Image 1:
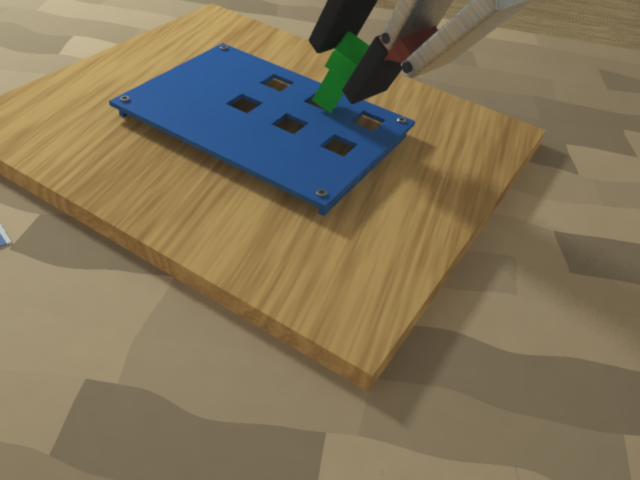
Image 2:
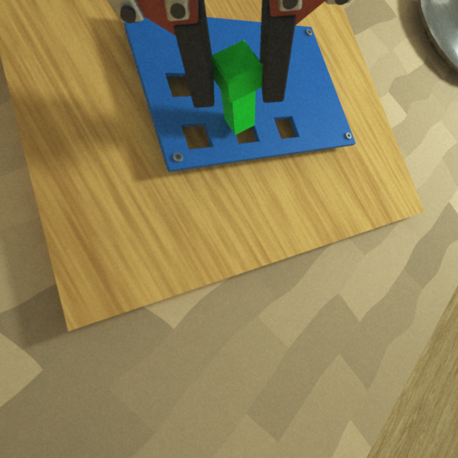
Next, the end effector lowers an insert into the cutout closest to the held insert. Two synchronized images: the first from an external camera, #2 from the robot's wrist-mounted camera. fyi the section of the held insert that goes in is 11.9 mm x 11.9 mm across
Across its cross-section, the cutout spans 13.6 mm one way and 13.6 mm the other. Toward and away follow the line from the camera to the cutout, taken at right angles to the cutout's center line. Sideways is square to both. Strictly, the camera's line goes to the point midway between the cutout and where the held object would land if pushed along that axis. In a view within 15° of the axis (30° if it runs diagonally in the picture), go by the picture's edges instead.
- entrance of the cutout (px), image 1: (321, 100)
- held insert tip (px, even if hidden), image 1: (325, 100)
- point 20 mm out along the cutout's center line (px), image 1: (325, 66)
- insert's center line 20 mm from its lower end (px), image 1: (339, 77)
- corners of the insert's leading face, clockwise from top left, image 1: (322, 88), (338, 99), (329, 112), (313, 100)
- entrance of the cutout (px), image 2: (245, 131)
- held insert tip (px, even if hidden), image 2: (239, 122)
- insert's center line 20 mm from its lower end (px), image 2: (238, 96)
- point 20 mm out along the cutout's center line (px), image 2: (263, 110)
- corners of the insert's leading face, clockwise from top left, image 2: (226, 120), (243, 111), (252, 125), (235, 134)
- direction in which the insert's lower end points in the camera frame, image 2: [0.06, 0.29, 0.95]
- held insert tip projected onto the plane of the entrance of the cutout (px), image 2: (236, 126)
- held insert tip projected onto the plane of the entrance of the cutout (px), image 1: (325, 106)
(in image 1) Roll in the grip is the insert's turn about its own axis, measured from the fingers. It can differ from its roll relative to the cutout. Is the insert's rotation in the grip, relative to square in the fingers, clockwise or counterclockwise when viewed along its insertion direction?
Counterclockwise
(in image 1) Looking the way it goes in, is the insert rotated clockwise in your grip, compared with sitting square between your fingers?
No
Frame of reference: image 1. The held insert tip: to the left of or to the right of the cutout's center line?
right
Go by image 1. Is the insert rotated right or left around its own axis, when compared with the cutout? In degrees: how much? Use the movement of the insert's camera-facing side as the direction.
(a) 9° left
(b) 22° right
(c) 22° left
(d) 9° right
d
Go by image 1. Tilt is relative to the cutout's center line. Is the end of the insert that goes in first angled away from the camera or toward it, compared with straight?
away
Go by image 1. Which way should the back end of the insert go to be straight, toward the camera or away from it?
Away from the camera, by 23°.
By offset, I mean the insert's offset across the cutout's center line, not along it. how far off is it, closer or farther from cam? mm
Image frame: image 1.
closer, 5 mm
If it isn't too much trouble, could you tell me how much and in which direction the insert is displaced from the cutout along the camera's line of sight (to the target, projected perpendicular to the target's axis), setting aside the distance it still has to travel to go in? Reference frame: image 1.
5 mm toward the camera
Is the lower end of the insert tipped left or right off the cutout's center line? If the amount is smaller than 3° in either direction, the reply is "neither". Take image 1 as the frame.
left
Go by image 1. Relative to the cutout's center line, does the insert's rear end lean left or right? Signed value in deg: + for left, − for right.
-16
